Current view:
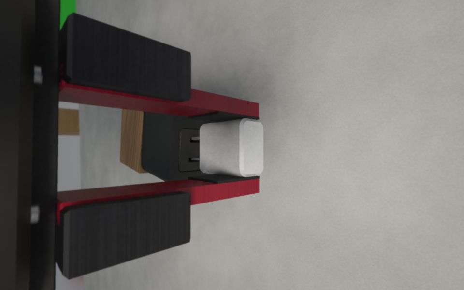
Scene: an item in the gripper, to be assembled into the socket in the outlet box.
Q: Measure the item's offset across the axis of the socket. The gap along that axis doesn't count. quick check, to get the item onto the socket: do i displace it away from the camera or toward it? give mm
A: away from the camera, 2 mm
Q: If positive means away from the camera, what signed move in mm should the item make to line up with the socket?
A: +2 mm
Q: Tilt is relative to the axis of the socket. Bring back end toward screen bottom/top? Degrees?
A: Toward screen bottom, 9°
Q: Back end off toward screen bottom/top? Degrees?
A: Toward screen top, 9°
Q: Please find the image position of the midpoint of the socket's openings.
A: (194, 150)
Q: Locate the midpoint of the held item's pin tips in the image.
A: (195, 148)
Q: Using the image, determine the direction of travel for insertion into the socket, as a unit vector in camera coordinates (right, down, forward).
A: [-0.66, -0.13, 0.74]
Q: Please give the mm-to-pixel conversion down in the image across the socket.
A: 1.6
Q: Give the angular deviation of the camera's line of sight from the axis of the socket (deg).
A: 33 degrees
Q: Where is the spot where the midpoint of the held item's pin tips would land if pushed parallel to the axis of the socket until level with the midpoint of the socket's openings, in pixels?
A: (193, 148)
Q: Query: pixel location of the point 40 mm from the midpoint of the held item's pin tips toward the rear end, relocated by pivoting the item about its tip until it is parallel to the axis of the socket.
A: (237, 159)
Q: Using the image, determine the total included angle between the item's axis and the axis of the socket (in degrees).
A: 9 degrees
